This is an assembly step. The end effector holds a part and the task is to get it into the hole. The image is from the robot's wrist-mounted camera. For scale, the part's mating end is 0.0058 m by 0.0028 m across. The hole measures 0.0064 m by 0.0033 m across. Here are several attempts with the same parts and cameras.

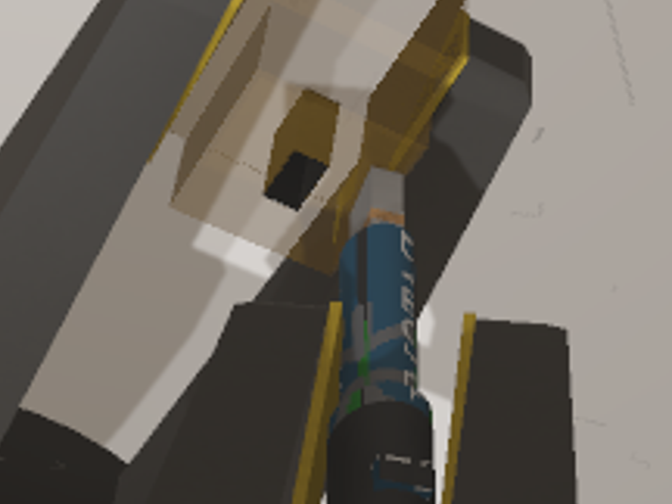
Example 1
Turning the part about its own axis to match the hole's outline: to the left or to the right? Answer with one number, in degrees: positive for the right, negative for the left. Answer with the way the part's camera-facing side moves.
9

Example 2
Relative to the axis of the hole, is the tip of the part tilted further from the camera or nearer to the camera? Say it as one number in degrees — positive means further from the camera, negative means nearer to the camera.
2

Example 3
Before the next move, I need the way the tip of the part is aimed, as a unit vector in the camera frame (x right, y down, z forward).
[-0.09, -0.76, 0.65]

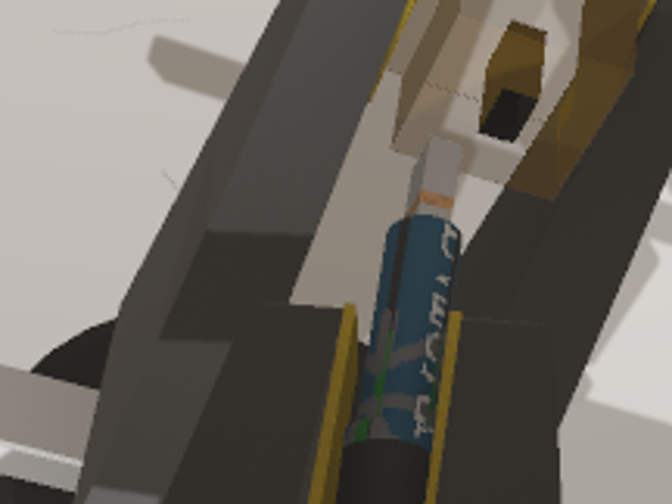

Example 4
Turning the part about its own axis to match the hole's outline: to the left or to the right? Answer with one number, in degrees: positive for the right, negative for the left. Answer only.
2

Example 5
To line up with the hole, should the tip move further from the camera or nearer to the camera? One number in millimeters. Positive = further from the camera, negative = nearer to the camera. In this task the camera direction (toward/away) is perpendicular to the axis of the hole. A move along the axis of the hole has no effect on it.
1.4

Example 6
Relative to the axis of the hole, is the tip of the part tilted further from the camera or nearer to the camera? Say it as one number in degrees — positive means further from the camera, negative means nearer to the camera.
-10

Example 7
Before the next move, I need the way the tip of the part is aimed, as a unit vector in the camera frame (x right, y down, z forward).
[0.10, -0.91, 0.41]
